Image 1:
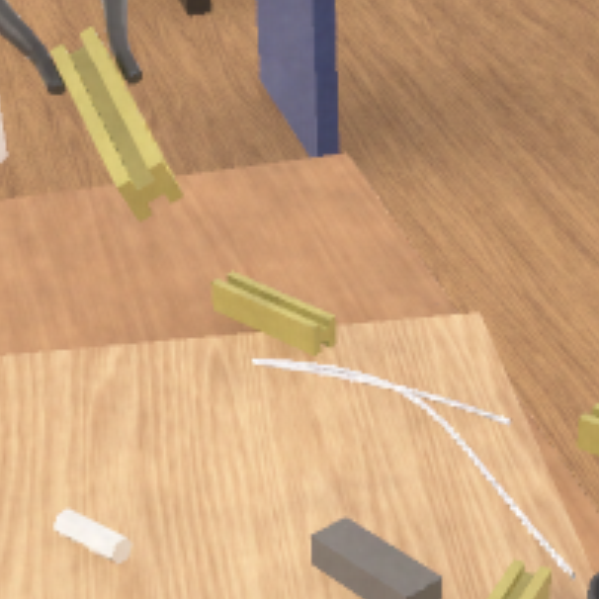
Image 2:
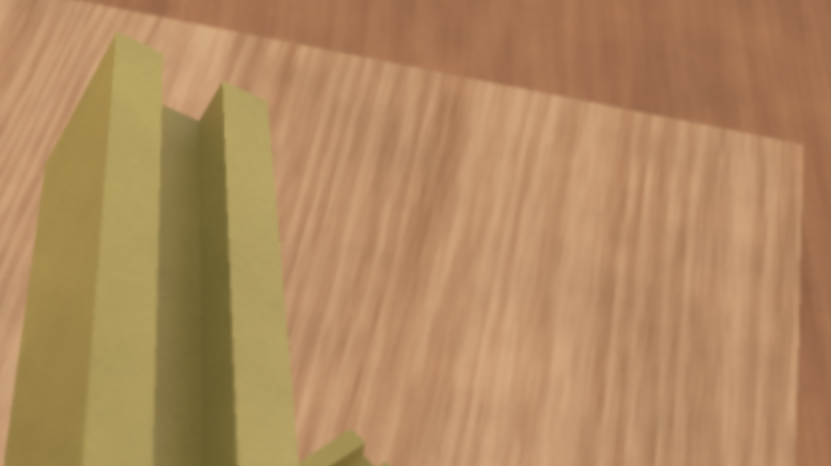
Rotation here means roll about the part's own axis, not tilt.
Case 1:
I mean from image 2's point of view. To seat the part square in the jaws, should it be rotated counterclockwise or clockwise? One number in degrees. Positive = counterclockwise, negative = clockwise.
27

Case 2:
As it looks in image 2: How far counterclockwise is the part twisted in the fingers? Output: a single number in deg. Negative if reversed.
-27

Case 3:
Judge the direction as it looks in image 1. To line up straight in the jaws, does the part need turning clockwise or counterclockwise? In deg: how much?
27° clockwise
